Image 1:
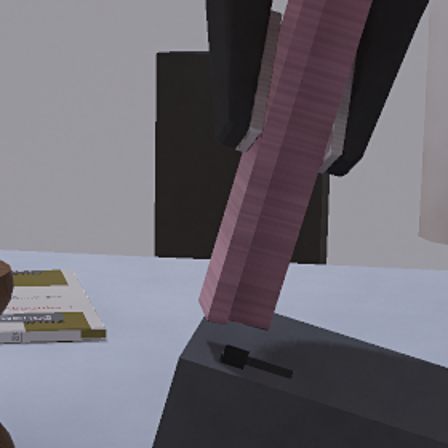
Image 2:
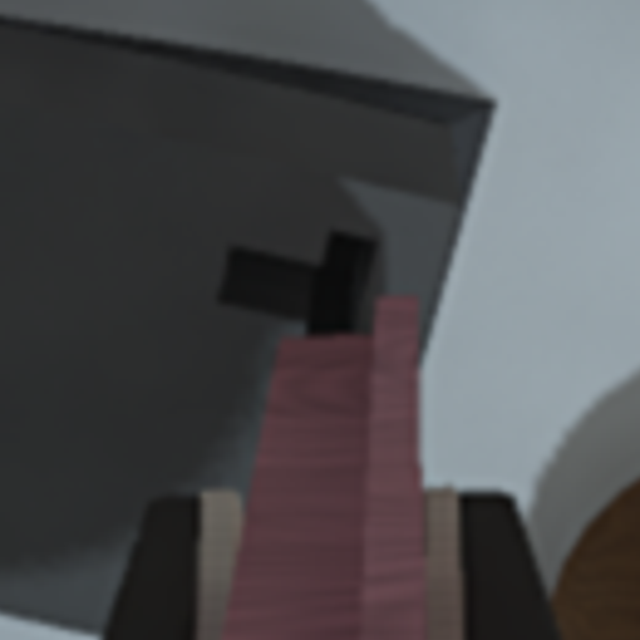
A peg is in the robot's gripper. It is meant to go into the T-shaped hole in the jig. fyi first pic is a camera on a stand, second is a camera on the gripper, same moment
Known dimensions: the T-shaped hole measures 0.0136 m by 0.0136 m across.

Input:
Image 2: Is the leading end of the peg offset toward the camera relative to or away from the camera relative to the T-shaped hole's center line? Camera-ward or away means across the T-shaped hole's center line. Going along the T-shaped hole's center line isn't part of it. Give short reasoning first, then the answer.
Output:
Image 2: tip at (350, 360), T-shaped hole at (292, 289)
Image 1: tip at (234, 319), T-shaped hole at (257, 363)
Let g be the gap along the axis, d the offset away from image 2's camera, and s the offset to the right in image 2
s ≈ 6.4 mm
In image 2 it looks 5.3 mm out along the axis: 0.36 g + 0.93 d - 0.06 s = 5.3
In image 1 it looks 6.7 mm out along the axis: 0.96 g + 0.26 d - 0.02 s = 6.7
Solving: g = 6.1 mm, d = 3.8 mm
=> Away
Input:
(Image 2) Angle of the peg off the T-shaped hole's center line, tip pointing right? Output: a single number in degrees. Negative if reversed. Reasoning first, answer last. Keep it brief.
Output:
Tip at (350, 360)
30 mm back along its center line: (337, 521)
If it were straight, that would be at (337, 521)
The difference has a component of 0.0 px left
At about 13.56 px/mm, that's 0.0 / 13.56 = 0.0 mm
Its back end leans asin(0.0 / 30) = 0° that way
=> 0
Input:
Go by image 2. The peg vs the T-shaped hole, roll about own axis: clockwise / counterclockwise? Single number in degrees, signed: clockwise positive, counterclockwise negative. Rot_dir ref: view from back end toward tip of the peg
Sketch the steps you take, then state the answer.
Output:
Across its tip, its midline runs from (282, 361) to (418, 358)
Matched to the T-shaped hole, that would run from (284, 344) to (416, 375)
So it's rolled about 16° counterclockwise
=> -16
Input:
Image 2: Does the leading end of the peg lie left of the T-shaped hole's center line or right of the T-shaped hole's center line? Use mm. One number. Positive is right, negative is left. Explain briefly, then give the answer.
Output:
Tip at (350, 360), T-shaped hole at (292, 289)
Gap along the axis ≈ 6.0 mm
Pushed straight in, it lands at (352, 335)
Its miss has a component of 66.4 px right
Scale that way ≈ 10.42 px/mm
Offset = 66.4 / 10.42 = 6.4 mm
=> 6.4
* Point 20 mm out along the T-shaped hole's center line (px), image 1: (289, 262)
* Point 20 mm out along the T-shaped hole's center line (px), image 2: (274, 374)
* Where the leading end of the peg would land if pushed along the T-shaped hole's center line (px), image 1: (224, 348)
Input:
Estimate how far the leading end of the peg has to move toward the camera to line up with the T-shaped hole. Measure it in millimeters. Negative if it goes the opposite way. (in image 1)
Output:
3.4
